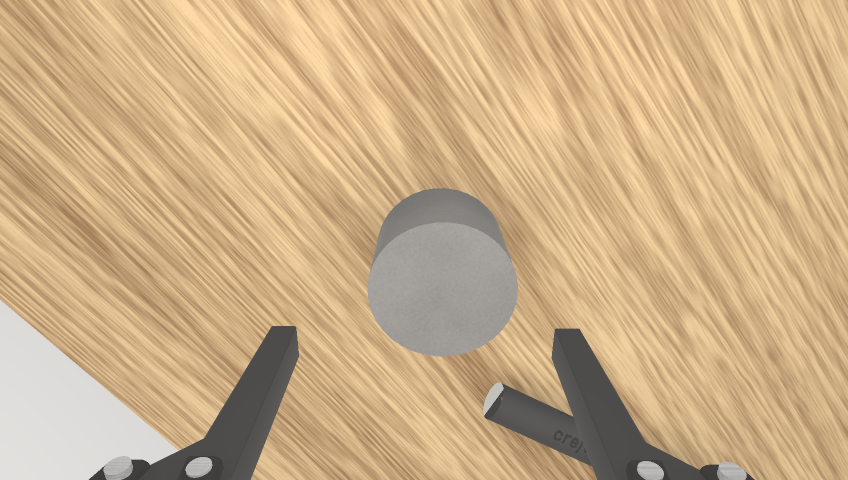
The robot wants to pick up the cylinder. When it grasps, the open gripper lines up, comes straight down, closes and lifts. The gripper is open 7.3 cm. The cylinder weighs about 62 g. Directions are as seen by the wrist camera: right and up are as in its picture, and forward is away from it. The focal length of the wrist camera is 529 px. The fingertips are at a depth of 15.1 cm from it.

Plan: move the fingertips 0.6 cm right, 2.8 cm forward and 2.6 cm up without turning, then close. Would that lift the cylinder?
Yes

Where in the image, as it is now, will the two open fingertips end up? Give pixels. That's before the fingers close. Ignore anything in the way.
(334, 248) and (549, 249)

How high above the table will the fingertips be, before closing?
2.4 cm

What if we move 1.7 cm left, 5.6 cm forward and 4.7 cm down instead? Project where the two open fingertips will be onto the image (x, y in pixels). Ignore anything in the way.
(287, 434) and (474, 435)

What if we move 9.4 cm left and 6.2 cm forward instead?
(101, 312) and (282, 313)

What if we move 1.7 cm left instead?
(236, 342) and (491, 344)
